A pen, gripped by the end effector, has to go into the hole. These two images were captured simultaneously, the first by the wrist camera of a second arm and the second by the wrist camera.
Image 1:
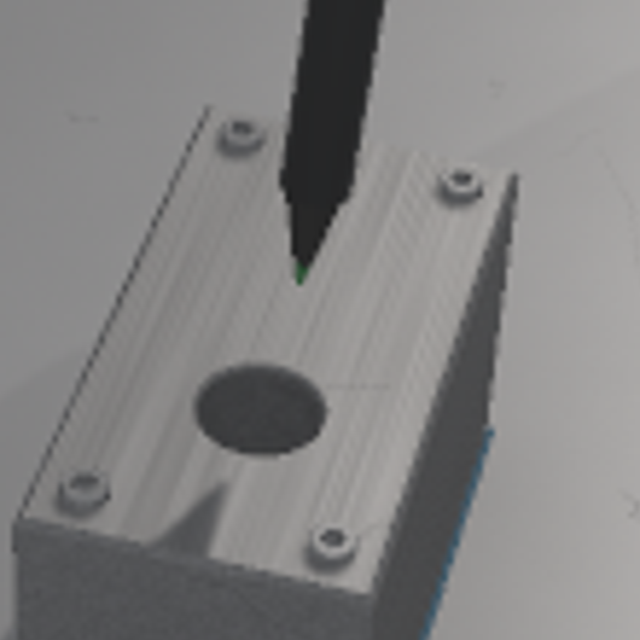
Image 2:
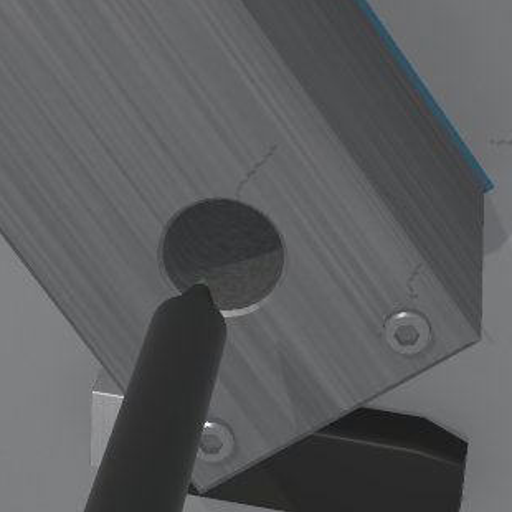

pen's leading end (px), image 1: (299, 283)
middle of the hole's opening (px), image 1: (260, 409)
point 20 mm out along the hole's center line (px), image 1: (267, 257)
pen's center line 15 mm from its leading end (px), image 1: (319, 160)
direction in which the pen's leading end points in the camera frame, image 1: [-0.21, 0.68, 0.71]
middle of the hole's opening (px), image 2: (222, 257)
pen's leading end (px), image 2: (203, 282)
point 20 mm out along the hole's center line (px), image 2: (196, 351)
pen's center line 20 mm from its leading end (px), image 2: (177, 366)
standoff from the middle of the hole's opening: 14.4 mm
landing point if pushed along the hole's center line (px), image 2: (221, 218)
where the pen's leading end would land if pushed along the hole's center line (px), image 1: (293, 390)

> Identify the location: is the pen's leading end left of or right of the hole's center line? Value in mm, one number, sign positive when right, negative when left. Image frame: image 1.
3.2

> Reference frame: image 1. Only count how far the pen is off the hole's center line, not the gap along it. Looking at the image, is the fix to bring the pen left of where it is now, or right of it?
The fix is to bring it left.

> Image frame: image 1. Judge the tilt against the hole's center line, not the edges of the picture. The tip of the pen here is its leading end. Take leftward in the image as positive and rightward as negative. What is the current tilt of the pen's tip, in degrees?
5°

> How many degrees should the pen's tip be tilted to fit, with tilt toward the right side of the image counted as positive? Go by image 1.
5°

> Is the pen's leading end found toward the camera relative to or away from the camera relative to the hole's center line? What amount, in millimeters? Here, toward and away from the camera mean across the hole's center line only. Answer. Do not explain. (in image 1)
3.0 mm away

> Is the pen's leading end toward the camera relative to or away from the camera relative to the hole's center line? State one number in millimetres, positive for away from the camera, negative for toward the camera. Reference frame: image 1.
3.0

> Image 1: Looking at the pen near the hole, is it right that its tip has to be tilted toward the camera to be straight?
No

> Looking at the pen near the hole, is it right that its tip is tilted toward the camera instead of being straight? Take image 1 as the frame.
Yes

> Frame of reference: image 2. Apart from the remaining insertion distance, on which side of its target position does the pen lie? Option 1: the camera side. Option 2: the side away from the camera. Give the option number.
1

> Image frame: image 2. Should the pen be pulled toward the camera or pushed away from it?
pushed
